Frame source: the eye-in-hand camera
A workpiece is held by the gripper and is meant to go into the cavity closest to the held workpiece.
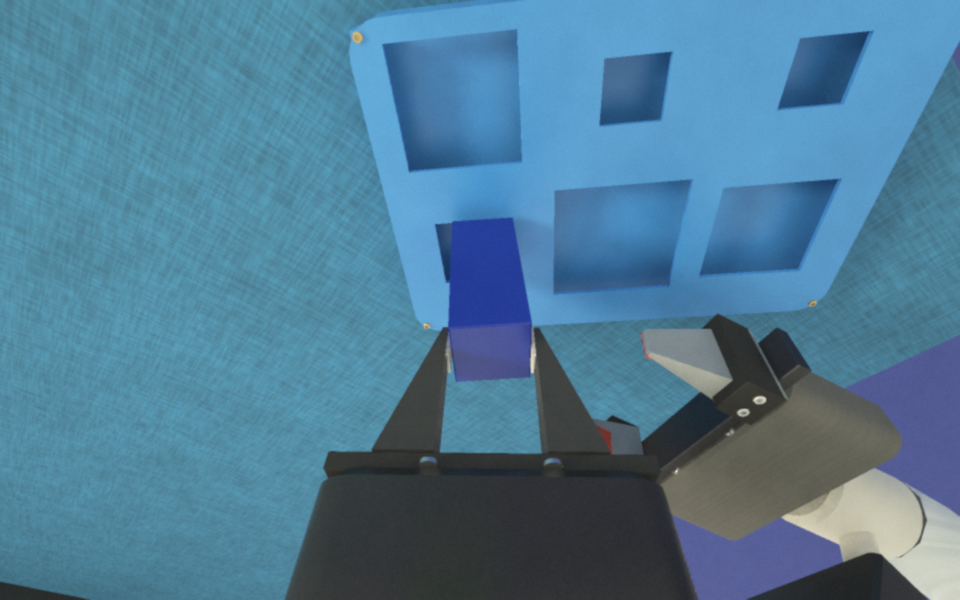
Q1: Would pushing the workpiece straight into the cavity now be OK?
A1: Not yet. Swing the workpiece's back end 3° left, pivoting on its tip. Turn it 2° counterclockwise, as seen from its back end. Move the workpiece 4 mm left and 8 mm farther from the camera. Then guide it straight in.

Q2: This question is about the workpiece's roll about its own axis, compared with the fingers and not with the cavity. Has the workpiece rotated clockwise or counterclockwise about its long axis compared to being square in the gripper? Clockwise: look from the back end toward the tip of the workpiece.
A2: counterclockwise

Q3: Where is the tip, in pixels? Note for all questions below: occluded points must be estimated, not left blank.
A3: (483, 244)

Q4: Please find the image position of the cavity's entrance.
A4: (475, 252)

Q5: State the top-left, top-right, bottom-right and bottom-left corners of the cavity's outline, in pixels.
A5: (434, 224), (509, 218), (512, 278), (445, 283)

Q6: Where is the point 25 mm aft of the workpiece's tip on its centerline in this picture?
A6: (485, 273)

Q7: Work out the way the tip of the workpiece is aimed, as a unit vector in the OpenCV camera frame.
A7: [-0.03, -0.64, 0.77]

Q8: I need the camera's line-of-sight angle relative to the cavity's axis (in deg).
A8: 34

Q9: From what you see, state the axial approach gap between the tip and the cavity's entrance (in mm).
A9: 4

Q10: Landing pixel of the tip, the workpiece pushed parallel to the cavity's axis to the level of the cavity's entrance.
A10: (483, 240)
